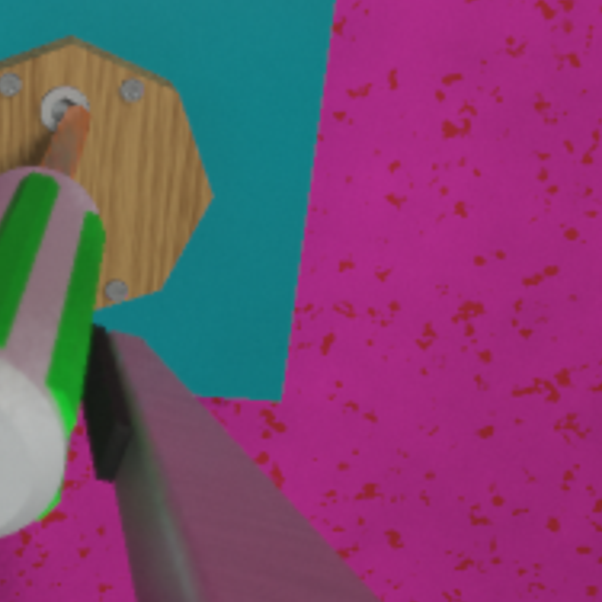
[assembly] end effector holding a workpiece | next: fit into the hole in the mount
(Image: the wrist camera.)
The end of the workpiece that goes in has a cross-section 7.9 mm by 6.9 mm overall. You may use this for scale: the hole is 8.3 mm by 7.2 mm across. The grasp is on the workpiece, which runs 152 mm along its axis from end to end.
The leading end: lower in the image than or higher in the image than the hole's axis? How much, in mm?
lower, 0.4 mm
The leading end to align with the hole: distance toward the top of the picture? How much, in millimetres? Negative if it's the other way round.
0.4
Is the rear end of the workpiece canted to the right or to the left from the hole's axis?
left
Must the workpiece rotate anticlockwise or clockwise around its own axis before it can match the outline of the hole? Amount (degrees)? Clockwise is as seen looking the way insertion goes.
Can't tell exactly from this view: probably between 5° anticlockwise and 33° anticlockwise. A closer look or another angle would help.
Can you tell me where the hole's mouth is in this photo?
(64, 111)
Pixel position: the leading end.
(77, 117)
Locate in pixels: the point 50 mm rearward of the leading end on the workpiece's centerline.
(57, 172)
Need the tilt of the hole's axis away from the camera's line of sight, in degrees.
15°
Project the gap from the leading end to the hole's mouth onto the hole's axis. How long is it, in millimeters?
Unclear from nearly end-on: about 0 to 18 mm. A look from the side would help.
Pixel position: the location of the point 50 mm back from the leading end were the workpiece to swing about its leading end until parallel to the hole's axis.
(85, 176)
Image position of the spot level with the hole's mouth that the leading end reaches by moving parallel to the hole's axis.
(77, 112)
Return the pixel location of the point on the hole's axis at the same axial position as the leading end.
(64, 115)
